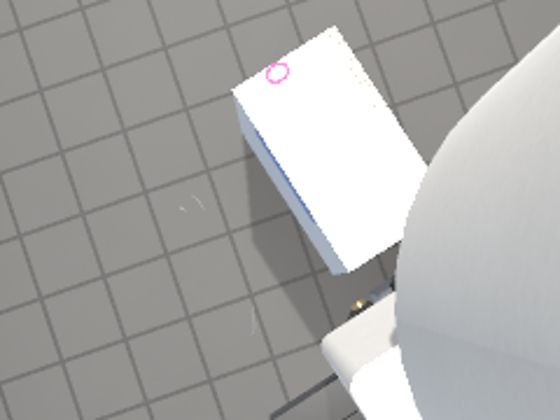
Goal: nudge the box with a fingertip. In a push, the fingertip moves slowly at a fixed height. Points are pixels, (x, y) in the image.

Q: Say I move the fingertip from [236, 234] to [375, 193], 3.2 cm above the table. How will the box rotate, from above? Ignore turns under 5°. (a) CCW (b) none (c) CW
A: a
